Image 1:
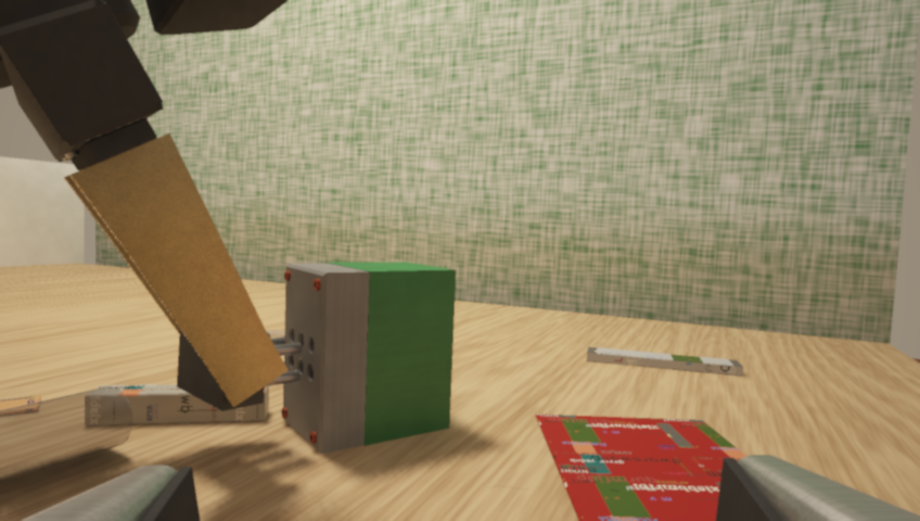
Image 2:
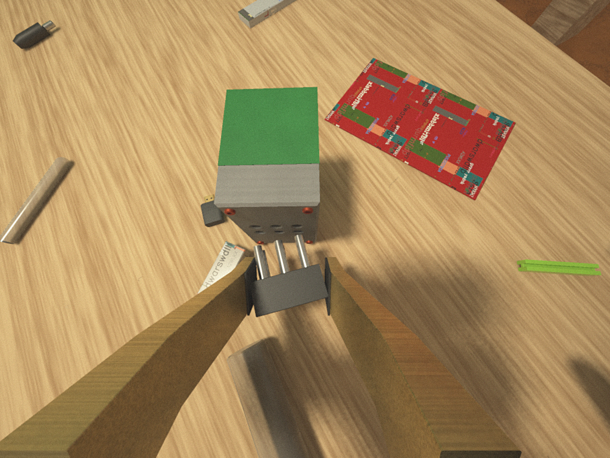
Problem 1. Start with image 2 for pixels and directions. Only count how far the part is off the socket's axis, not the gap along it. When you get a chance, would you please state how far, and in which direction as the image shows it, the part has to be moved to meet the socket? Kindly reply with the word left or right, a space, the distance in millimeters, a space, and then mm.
left 1.2 mm
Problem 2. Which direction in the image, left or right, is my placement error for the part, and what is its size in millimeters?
Right, 1.2 mm
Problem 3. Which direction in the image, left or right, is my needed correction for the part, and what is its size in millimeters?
Left, 1.2 mm
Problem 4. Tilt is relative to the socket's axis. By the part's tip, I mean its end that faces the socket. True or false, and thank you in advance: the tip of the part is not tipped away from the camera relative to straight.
False
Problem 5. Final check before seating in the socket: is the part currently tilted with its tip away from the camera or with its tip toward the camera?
It is tilted with its tip 4.0° away from the camera.
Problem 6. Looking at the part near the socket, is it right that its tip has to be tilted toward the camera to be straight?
Yes
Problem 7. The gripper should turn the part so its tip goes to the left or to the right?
So the tip goes to the right.
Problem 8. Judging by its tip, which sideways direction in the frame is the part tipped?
Left
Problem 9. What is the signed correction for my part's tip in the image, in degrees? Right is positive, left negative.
14.3°
